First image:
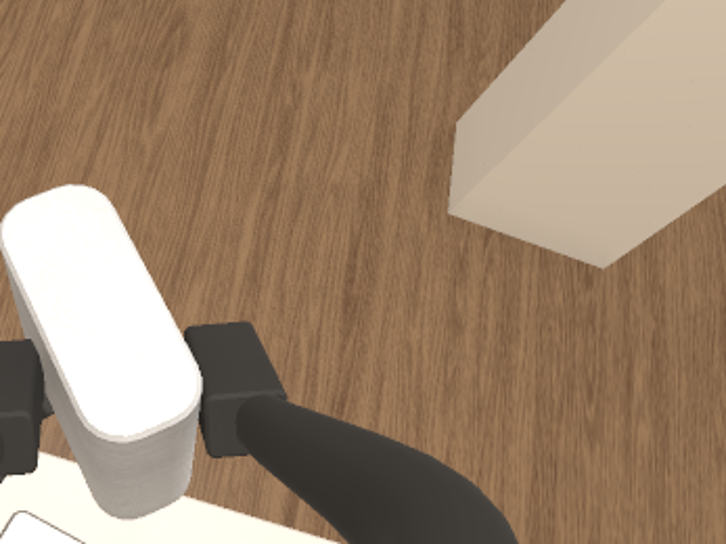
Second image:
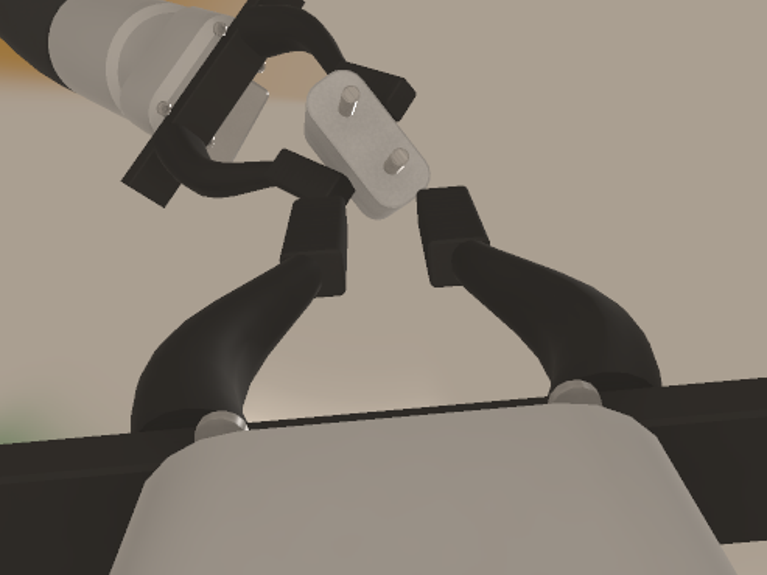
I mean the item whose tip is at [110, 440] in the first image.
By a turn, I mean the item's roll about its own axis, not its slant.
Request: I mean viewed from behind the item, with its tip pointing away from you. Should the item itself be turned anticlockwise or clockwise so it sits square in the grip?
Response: clockwise

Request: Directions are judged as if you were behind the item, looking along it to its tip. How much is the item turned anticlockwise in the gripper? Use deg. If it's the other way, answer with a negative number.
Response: +20

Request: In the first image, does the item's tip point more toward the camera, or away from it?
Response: away
